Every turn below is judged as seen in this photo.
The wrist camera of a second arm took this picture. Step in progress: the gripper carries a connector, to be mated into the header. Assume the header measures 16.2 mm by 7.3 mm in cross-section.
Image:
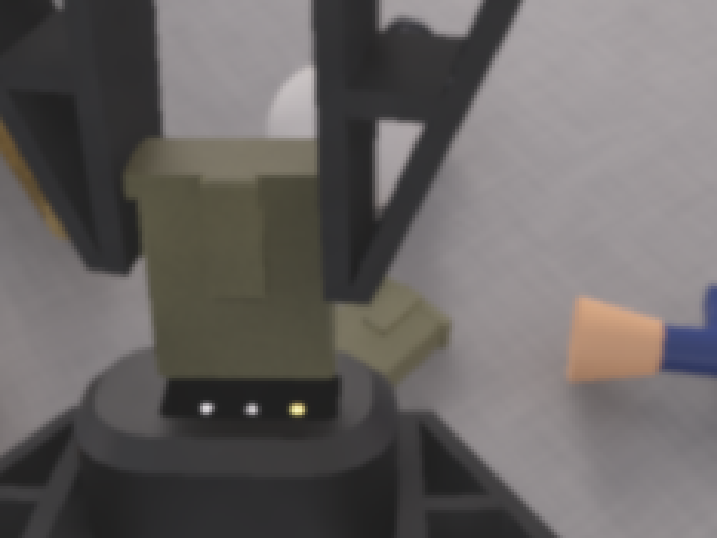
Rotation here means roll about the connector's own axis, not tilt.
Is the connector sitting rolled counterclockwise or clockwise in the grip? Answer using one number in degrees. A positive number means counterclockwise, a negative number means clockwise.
12

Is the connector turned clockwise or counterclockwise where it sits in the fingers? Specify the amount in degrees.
12° counterclockwise
